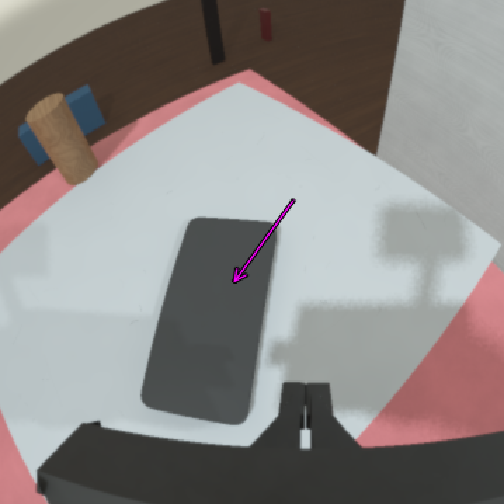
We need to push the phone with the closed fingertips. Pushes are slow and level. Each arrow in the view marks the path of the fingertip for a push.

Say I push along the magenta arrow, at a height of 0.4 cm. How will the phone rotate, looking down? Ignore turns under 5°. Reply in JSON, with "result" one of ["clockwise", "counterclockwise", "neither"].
{"result": "neither"}
